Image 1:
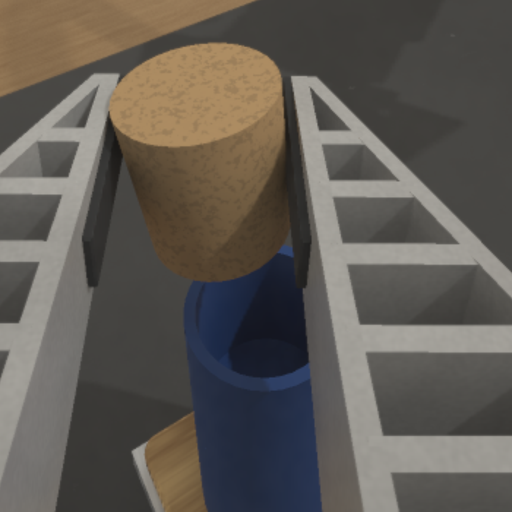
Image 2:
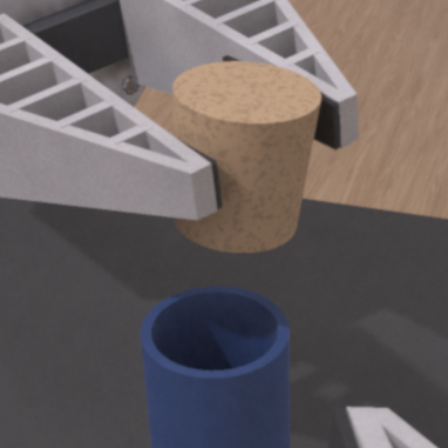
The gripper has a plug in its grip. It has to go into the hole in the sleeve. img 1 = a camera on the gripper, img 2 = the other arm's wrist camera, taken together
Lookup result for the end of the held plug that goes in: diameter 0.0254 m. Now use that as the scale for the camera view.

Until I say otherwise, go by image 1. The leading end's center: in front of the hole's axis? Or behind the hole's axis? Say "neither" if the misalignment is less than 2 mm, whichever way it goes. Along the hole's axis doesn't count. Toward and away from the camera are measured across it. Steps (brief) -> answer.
Image 1: leading end at (221, 222), hole at (263, 308)
Image 2: leading end at (234, 219), hole at (214, 329)
Let g be the gap along the axis, d the offset away from image 1's camera, and s the offset to the right in image 1
s ≈ -6.7 mm
In image 1 it looks 13.2 mm out along the axis: 0.59 g + 0.81 d + 0.03 s = 13.2
In image 2 it looks 21.1 mm out along the axis: 0.79 g - 0.49 d - 0.37 s = 21.1
Solving: g = 23.3 mm, d = -0.4 mm
Answer: neither
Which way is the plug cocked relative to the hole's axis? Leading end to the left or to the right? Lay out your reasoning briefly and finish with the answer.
Leading end at (221, 222)
20 mm back along its center line: (202, 128)
If it were straight, that would be at (214, 131)
The difference has a component of 12.1 px to the left
At about 6.29 px/mm, that's 12.1 / 6.29 = 1.9 mm
Its upper end leans asin(1.9 / 20) = 5° that way, so its leading end points to the right
Answer: right
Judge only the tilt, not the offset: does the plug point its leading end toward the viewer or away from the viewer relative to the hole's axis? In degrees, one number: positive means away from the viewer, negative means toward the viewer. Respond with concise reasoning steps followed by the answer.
If it were straight, the plug would be seen about 42° from end-on
It's seen about 46° from end-on
Its upper end leans 46 - 42 = 4° away from the viewer, so its leading end points toward the viewer
Answer: -4
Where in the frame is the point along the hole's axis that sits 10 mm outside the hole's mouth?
(262, 271)
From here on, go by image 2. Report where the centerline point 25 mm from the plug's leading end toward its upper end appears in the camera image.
(245, 103)
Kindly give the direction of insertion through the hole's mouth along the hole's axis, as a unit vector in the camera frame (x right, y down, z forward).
[0.10, 0.86, 0.51]
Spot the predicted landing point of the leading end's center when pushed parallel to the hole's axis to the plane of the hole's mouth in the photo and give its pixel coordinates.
(238, 315)
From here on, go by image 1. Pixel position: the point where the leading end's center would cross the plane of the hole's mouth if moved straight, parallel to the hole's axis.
(227, 313)
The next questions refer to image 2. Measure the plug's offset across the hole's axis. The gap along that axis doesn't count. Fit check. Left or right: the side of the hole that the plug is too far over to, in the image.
Right
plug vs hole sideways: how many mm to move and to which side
5.0 mm, left
